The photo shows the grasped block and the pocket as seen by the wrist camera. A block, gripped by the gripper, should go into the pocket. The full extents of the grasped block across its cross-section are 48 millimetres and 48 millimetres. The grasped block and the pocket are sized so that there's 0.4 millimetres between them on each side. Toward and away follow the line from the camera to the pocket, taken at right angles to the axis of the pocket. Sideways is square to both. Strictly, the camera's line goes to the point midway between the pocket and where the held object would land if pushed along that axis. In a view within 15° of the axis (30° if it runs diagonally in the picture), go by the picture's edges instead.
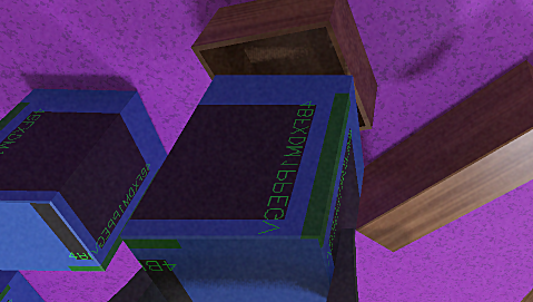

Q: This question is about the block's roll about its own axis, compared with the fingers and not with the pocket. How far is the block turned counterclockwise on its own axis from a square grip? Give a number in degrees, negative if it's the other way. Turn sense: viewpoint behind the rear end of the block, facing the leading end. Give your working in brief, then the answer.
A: Across its leading end, its midline runs from [235, 124] to [357, 124]
Square in the fingers, that would run from [235, 124] to [357, 124]
So it's rolled about 0°
Answer: 0
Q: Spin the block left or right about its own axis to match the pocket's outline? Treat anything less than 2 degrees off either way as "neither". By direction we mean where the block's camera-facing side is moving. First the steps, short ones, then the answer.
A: Across its leading end, its midline runs from [235, 124] to [357, 124]
Matched to the pocket, that would run from [239, 133] to [355, 114]
So it's rolled about 12° right
Answer: Left
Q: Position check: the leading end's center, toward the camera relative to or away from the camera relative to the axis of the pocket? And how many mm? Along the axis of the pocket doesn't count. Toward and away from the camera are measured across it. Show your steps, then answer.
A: Leading end at [296, 124], pocket at [287, 91]
Gap along the axis ≈ 11.0 mm
Pushed straight in, it lands at [302, 105]
Its miss has a component of 9.7 px away from the camera
Scale that way ≈ 1.87 px/mm
Offset = 9.7 / 1.87 = 5.2 mm
Answer: 5.2 mm away
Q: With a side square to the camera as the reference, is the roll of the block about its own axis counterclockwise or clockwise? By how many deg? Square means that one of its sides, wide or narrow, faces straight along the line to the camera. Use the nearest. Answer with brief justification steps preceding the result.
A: Across its leading end, its midline runs from [235, 124] to [357, 124]
Square to the camera, that would run from [233, 106] to [355, 141]
So it's rolled about 22° counterclockwise
Answer: 22 degrees counterclockwise
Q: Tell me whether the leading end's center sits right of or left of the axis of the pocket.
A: Right
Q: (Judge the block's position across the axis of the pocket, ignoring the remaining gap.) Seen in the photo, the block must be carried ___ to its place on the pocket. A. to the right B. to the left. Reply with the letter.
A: B
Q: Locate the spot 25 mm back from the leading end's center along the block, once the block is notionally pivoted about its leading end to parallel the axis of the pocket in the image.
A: [280, 174]
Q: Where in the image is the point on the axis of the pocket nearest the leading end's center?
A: [281, 109]
